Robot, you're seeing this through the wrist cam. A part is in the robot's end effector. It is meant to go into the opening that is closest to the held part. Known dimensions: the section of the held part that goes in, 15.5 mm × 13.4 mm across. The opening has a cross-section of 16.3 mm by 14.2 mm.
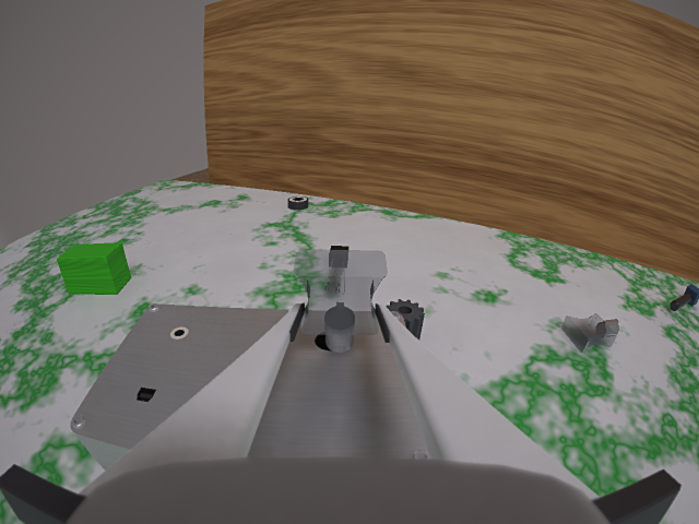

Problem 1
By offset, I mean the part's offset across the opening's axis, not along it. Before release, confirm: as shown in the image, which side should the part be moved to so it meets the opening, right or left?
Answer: Left
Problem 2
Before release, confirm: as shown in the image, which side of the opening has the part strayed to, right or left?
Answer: Right
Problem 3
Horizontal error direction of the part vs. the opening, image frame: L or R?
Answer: R
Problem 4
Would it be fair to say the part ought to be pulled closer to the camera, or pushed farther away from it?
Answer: pushed
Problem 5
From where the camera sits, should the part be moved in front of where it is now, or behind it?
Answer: behind
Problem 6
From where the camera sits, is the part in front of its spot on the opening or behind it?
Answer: in front
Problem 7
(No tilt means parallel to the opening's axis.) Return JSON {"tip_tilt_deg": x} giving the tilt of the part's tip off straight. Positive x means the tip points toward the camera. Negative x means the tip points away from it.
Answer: {"tip_tilt_deg": -15.9}
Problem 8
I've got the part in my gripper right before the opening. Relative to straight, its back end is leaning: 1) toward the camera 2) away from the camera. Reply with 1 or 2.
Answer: 1
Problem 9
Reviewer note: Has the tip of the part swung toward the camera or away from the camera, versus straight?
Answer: The tip has swung 15.9° away from the camera.
